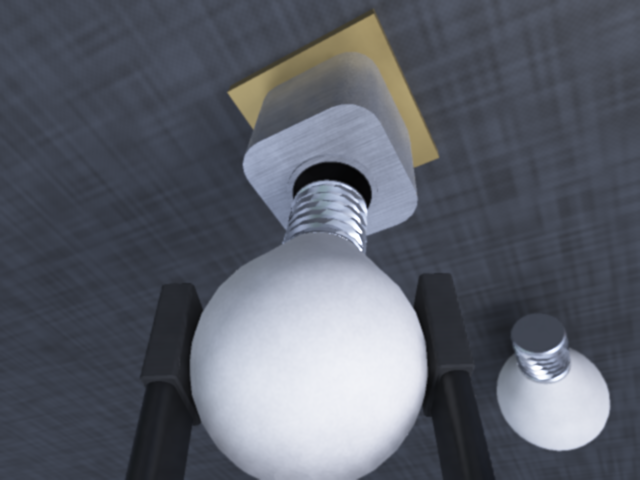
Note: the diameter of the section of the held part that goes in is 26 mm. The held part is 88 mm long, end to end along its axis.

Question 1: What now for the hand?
Shift the held part 0.8 mm to the near side. Then slide it straight in.
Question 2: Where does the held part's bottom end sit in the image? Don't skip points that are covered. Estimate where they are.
(329, 209)
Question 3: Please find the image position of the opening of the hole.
(332, 195)
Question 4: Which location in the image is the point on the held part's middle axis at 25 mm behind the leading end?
(322, 262)
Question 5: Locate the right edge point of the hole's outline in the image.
(371, 198)
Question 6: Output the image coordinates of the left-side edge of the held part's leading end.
(294, 206)
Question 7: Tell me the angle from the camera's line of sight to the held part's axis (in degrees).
39°
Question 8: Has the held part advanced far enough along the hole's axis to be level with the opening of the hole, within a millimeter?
no
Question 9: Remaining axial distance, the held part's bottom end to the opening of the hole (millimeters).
7.1 mm
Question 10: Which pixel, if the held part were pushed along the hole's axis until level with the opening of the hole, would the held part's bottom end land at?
(330, 197)
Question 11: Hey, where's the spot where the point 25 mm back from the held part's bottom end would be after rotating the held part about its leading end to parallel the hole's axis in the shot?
(324, 261)
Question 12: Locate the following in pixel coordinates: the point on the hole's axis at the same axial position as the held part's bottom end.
(330, 208)
